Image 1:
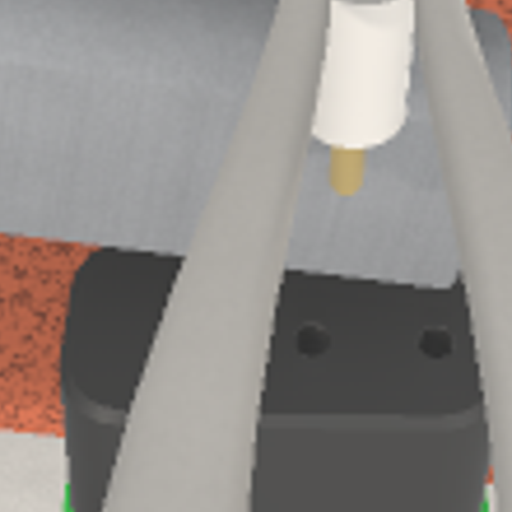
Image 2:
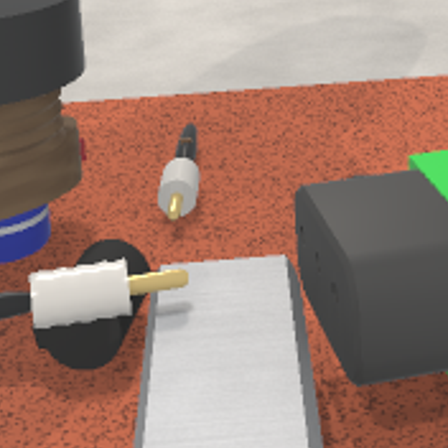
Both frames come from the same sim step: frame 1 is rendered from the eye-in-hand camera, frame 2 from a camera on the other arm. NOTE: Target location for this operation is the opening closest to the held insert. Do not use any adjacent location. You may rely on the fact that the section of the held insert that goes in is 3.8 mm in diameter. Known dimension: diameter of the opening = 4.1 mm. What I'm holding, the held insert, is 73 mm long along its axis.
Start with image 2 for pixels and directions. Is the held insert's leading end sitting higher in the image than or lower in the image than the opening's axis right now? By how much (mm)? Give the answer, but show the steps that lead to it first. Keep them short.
Leading end at (187, 277), opening at (317, 262)
Gap along the axis ≈ 27.3 mm
Pushed straight in, it lands at (314, 257)
Its miss has a component of 5.5 px toward the top of the picture
Scale that way ≈ 4.86 px/mm
Offset = 5.5 / 4.86 = 1.1 mm
=> higher, 1.1 mm
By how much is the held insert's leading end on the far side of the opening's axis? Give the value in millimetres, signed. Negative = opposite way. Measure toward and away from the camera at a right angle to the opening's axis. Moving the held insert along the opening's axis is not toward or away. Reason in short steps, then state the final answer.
Image 2: leading end at (187, 277), opening at (317, 262)
Image 1: leading end at (345, 187), opening at (311, 339)
Let g be the gap along the axis, d the offset away from image 2's camera, and s the offset downward in image 2
s ≈ -1.1 mm
In image 2 it looks 27.2 mm out along the axis: 0.98 g + 0.19 d = 27.2
In image 1 it looks 2.6 mm across the axis (right is positive): 0.88 d - 0.48 s = 2.6
Solving: g = 27.3 mm, d = 2.4 mm
=> 2.4
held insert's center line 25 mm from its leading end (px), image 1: (358, 19)
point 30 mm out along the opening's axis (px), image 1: (323, 169)
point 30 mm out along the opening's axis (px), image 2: (176, 284)
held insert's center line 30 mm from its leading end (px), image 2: (41, 299)
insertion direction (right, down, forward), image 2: [0.97, -0.10, 0.21]
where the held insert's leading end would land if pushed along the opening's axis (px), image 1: (333, 340)
